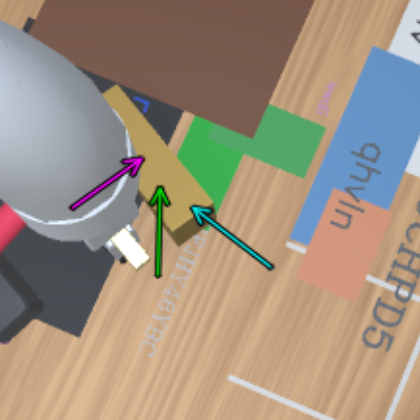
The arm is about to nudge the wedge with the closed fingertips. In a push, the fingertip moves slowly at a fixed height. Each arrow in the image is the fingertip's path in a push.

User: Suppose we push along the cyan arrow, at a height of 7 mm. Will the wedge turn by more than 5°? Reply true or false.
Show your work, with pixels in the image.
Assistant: The push goes from (270, 267) to (193, 207).
In the image, it goes mostly left.
The center of mass is at (159, 178). Projected to the push's height, it's at (161, 182).
The push's line passes through the center of mass.
Pushing left, through the center of mass, slides it with almost no turn.
Answer: false
